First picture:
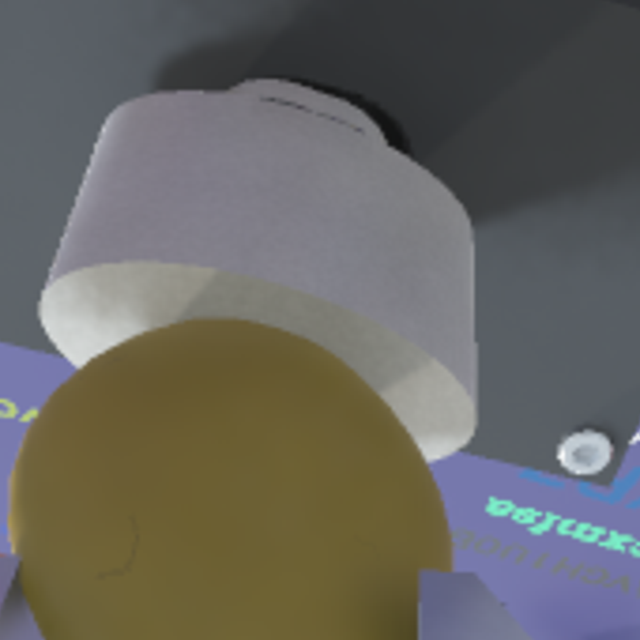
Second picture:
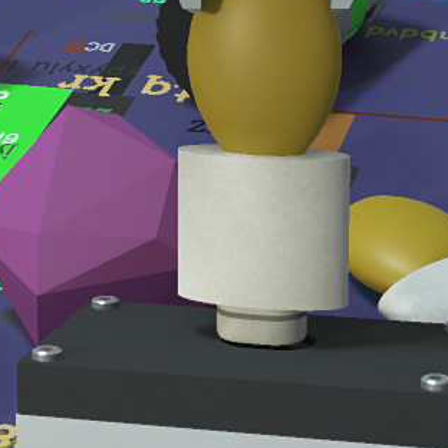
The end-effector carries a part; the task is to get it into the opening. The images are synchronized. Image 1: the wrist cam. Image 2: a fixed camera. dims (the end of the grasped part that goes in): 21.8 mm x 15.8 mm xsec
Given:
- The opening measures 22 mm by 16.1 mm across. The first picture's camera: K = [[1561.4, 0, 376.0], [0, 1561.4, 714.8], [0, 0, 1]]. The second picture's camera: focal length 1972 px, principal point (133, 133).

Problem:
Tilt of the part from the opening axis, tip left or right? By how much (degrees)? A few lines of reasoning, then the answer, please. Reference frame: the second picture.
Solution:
Tip at (261, 335)
50 mm back along its center line: (263, 130)
If it were straight, that would be at (263, 130)
The difference has a component of 0.0 px right
At about 4.25 px/mm, that's 0.0 / 4.25 = 0.0 mm
Its rear end leans asin(0.0 / 50) = 0° that way
Answer: 0°

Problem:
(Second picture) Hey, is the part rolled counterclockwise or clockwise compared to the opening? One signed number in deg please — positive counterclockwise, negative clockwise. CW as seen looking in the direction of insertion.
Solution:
-4

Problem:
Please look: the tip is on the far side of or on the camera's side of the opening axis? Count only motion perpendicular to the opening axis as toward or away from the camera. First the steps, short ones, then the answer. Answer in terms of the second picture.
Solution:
The second picture: tip at (261, 335), opening at (268, 339)
The first picture: tip at (297, 152), opening at (312, 159)
Let g be the gap along the axis, d the offset away from the second picture's camera, and s the offset to the right in the second picture
s ≈ -1.7 mm
In the second picture it looks 0.9 mm out along the axis: 0.96 g + 0.27 d = 0.9
In the first picture it looks -0.4 mm out along the axis: 0.43 g - 0.9 d - 0.1 s = -0.4
Solving: g = 0.7 mm, d = 1.0 mm
Answer: far side

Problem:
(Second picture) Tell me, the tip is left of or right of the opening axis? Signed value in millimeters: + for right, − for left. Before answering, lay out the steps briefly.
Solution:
Tip at (261, 335), opening at (268, 339)
Gap along the axis ≈ 0.7 mm
Pushed straight in, it lands at (261, 338)
Its miss has a component of 7.1 px left
Scale that way ≈ 4.18 px/mm
Offset = 7.1 / 4.18 = 1.7 mm
Answer: -1.7
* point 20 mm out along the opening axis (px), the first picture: (299, 245)
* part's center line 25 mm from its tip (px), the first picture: (279, 263)
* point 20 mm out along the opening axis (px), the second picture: (269, 258)
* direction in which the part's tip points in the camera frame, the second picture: [0.00, 0.99, 0.17]
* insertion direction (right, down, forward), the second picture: [0.00, 0.99, 0.17]
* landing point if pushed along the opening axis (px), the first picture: (297, 150)

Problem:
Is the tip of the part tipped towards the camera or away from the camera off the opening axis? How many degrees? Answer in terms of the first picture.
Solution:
0°
